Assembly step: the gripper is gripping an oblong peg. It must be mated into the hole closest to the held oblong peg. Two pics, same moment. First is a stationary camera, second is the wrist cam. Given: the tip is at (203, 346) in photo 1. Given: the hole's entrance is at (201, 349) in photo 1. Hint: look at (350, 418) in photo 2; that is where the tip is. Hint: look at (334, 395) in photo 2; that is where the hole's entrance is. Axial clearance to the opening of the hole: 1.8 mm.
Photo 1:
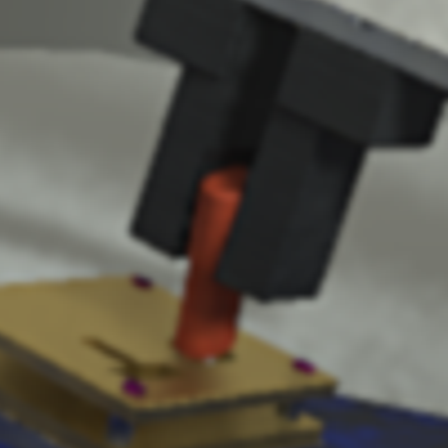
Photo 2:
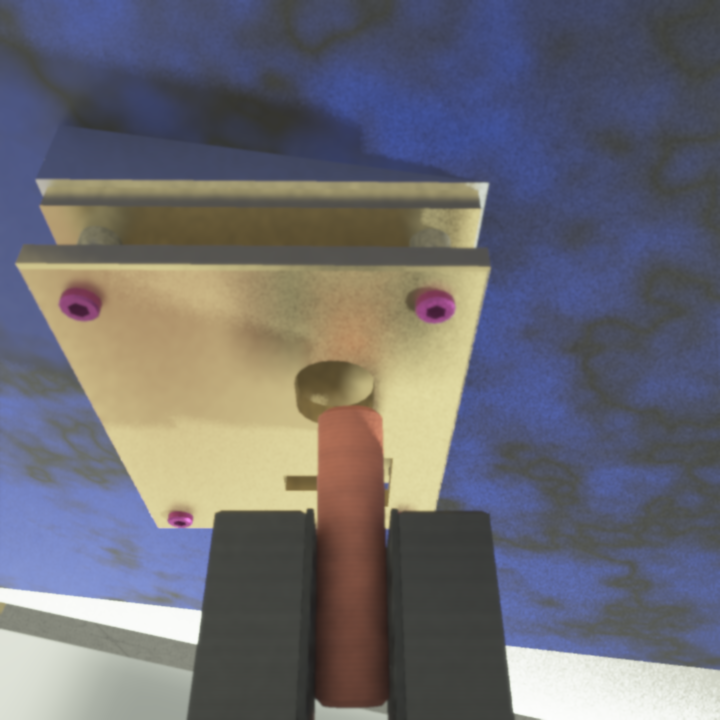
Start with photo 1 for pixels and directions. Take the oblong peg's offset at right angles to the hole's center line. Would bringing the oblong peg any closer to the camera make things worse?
Yes

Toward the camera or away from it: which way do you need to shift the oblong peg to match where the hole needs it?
Away

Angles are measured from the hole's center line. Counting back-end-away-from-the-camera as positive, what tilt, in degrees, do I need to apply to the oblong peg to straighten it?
14 degrees

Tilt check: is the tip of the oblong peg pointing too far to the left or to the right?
right

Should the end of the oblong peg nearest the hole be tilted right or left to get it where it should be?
left

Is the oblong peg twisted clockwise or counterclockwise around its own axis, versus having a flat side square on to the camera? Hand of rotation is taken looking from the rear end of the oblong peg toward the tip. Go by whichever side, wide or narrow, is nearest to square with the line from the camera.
clockwise
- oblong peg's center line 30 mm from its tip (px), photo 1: (230, 204)
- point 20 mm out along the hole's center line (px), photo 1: (234, 251)
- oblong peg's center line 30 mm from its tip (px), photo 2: (352, 657)
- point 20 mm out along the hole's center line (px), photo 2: (331, 536)
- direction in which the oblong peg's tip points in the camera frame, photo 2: [-0.01, -0.93, 0.37]
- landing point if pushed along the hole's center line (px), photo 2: (350, 408)
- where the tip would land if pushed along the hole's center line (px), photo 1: (200, 355)
